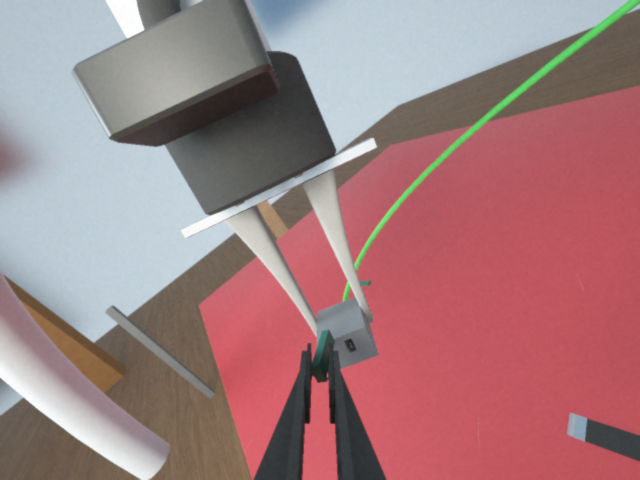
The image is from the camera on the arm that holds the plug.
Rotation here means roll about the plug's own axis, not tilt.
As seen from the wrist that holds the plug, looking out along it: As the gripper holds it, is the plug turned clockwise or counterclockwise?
counterclockwise
